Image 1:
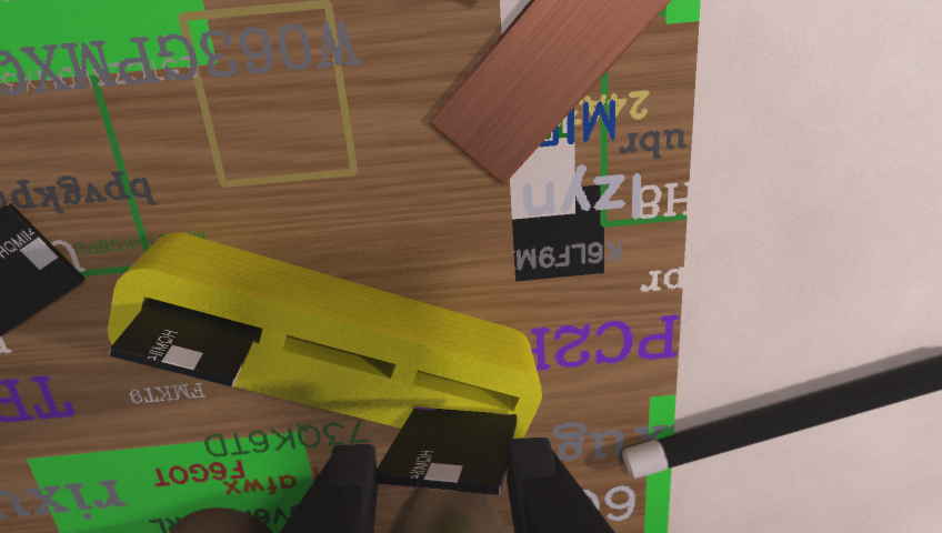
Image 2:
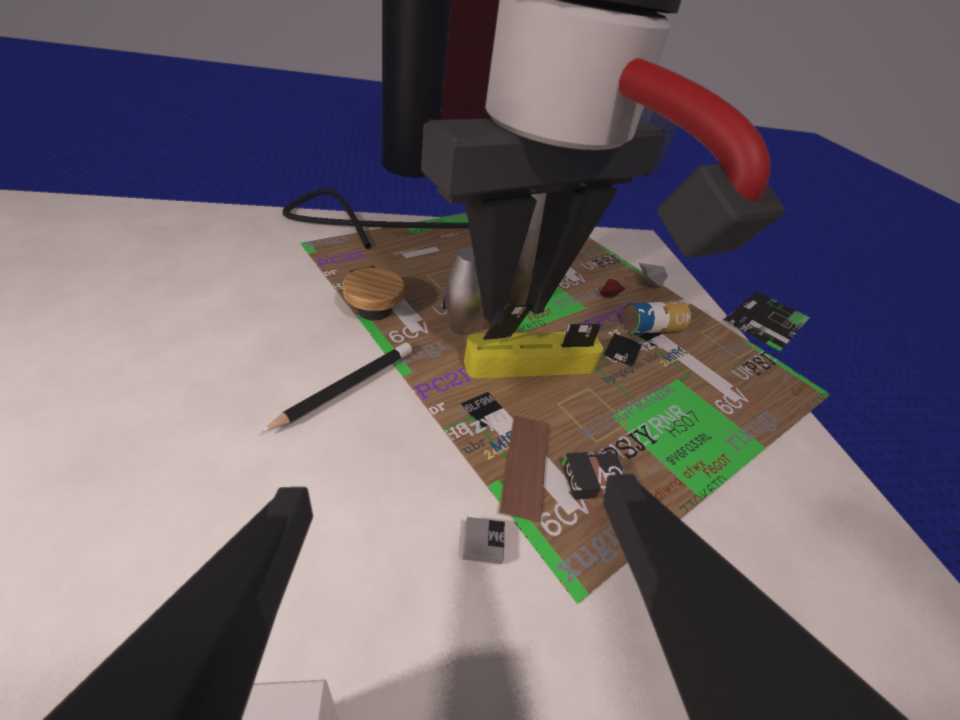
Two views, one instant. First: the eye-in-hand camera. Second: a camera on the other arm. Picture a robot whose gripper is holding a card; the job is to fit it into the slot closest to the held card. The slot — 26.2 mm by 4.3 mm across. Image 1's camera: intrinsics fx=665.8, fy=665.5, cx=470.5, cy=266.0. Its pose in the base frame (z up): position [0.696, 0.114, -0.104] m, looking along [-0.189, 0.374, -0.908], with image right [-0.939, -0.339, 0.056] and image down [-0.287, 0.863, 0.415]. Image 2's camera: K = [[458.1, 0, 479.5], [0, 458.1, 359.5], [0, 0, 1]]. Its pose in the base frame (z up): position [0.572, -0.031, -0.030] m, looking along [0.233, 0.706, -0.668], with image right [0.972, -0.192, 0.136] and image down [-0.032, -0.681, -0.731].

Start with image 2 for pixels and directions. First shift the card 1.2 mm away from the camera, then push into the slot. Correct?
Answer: No. That move goes the wrong way. Tilt the card's tail end 18° left and 2° away from the camera, pivoting on its leading end. Roll it 20° clockwise, as seen from its tail end. Move the card 1.2 mm towards the camera. Then slide it straight in.
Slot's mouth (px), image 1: (466,391)
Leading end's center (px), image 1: (465,414)
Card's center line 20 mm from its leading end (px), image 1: (448,454)
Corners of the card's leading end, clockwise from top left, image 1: (414,406), (517,414), (516,422), (415,414)
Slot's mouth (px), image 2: (495,347)
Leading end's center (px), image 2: (497,337)
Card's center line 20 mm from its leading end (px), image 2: (510,318)
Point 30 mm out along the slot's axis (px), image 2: (502,313)
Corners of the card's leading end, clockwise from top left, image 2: (482,338), (509,335), (510,337), (484,340)
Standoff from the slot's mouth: 7.8 mm
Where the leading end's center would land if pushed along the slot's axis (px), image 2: (495,346)
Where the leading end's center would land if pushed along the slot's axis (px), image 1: (463,394)
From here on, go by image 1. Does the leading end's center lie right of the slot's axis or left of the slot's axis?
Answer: Left
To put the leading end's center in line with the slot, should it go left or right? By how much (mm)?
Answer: 0.7 mm right
